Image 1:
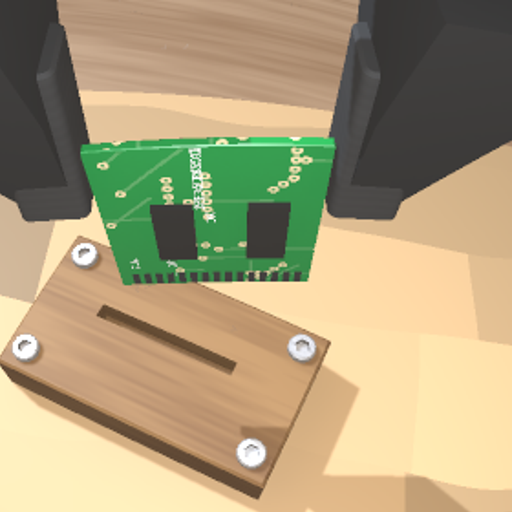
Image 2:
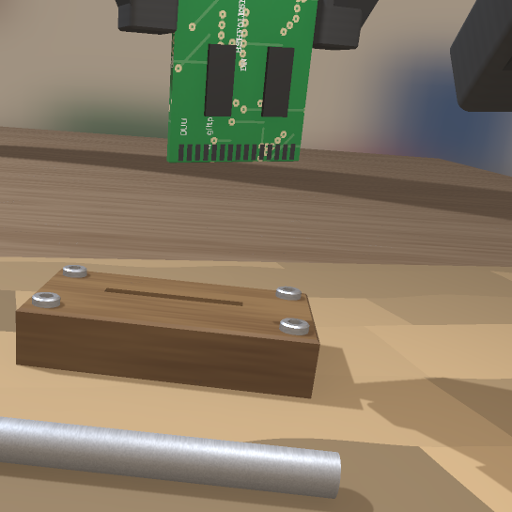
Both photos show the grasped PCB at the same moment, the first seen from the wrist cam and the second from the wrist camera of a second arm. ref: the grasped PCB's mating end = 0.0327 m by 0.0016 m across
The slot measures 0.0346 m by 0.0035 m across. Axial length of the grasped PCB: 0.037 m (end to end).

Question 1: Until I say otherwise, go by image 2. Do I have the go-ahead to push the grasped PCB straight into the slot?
Not yet. Swing the grasped PCB's top 3° further from the camera, pivoting on its leading end. Turn it 26° clockwise, as seen from its top. Shift the grasped PCB 11.6 mm to the left. Then push it straight in.
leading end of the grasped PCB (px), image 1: (215, 278)
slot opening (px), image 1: (165, 338)
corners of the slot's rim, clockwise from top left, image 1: (103, 303), (237, 362), (230, 375), (96, 315)
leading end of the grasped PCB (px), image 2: (234, 161)
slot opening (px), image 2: (173, 296)
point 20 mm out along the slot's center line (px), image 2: (180, 216)
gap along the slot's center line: 33.6 mm
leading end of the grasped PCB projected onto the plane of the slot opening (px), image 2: (219, 300)
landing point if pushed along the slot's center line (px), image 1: (212, 355)
